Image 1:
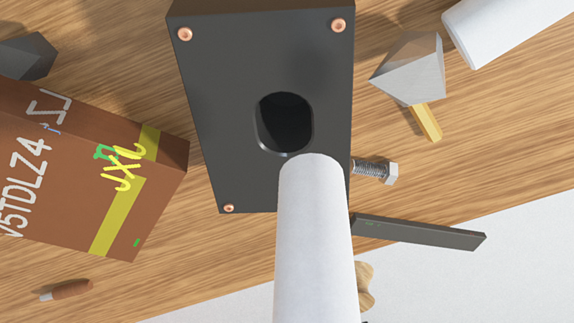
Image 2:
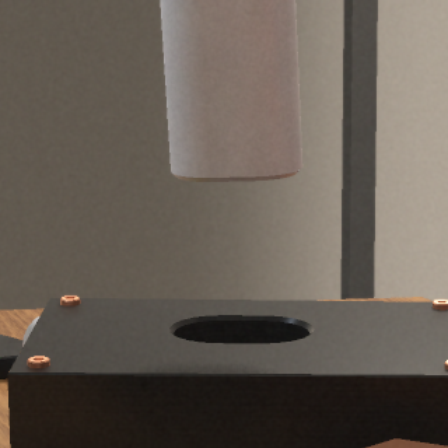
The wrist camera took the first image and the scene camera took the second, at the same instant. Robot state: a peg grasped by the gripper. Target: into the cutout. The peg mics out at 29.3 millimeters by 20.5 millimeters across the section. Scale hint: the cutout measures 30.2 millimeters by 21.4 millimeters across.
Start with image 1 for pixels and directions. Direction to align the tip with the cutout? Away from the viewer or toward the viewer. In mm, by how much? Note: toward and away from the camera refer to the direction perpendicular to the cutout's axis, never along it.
2.0 mm away
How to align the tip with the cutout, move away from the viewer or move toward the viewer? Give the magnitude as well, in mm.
2.0 mm away
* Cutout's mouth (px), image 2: (242, 329)
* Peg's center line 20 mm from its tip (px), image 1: (313, 233)
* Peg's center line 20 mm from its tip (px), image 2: (232, 84)
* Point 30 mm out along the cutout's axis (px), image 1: (281, 182)
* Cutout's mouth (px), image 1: (283, 125)
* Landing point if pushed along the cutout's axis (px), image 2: (237, 317)
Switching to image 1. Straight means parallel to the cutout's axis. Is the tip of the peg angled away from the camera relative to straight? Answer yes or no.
yes
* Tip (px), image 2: (237, 173)
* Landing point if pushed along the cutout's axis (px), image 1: (309, 121)
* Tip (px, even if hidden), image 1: (311, 185)
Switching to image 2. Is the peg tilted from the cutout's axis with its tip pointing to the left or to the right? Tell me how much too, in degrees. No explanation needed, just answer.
2.7° right
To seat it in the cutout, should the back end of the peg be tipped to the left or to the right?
right
